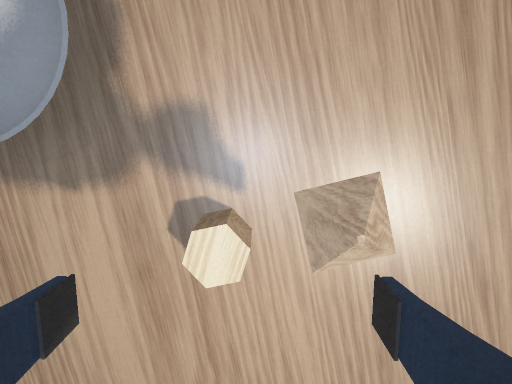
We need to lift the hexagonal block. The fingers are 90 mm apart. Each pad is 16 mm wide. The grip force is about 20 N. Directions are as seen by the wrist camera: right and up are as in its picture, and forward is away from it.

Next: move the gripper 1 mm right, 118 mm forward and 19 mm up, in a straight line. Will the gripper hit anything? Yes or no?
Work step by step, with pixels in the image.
Path of the gripper's tip: (224, 299) to (242, 212)
Height above the table: 112 mm to -7 mm
After 94 mm, a finger hits the pyramid at (325, 214).
Answer: Yes
